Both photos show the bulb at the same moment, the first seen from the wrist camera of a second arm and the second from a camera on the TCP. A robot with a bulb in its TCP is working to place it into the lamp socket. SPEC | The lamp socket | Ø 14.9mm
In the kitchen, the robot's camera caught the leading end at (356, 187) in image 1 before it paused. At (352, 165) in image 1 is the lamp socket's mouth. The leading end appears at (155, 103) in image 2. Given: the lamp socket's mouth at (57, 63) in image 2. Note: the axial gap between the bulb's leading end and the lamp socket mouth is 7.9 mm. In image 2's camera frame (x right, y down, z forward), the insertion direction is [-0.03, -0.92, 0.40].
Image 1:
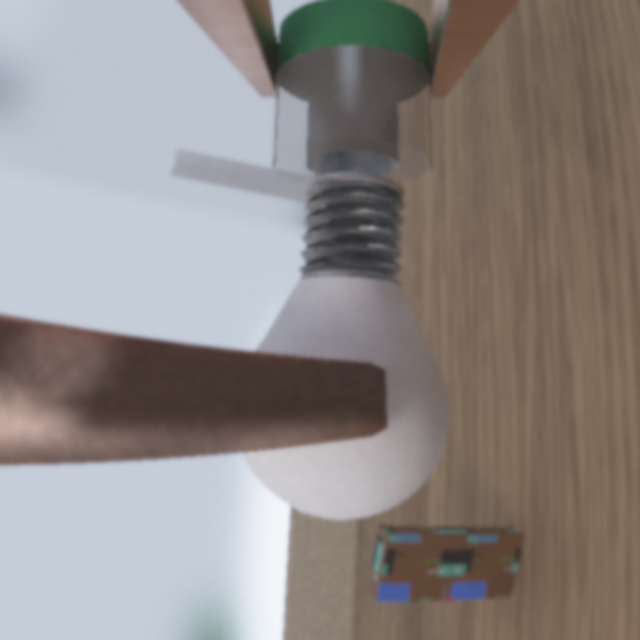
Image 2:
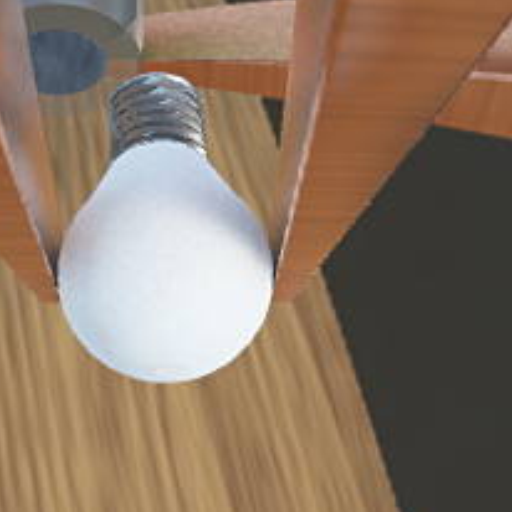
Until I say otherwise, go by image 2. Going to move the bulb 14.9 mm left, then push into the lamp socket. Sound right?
Not yet. Tilt the bulb's tail end 3 degrees to the far side, pivoting on its leading end. Then make that move, and push it straight in.
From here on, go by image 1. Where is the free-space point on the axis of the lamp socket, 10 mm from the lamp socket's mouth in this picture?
(351, 226)
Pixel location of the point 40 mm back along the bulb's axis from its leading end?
(337, 483)
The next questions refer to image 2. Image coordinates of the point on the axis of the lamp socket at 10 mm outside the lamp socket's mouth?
(53, 113)
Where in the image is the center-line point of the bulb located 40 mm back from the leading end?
(169, 337)
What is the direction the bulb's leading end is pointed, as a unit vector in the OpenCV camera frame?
[-0.07, -0.89, 0.45]
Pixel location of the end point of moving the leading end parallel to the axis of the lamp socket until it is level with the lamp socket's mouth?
(155, 64)
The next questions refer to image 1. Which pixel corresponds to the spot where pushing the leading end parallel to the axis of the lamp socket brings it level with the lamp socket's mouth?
(356, 133)
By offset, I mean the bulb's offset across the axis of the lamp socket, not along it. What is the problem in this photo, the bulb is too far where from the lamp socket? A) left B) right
B
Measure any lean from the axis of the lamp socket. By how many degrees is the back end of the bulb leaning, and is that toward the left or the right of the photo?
3°, toward the left.
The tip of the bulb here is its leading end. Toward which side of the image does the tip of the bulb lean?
Right
